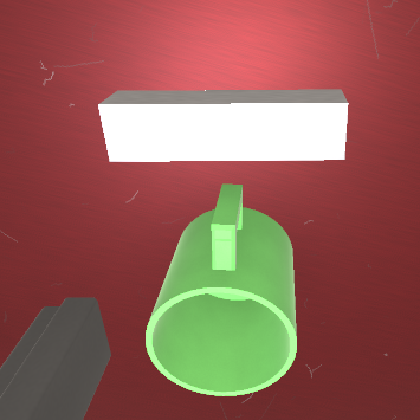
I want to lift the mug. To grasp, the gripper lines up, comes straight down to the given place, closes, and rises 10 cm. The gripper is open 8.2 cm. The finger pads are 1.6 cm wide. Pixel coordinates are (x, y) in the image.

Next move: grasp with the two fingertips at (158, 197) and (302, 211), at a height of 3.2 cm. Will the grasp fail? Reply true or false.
false
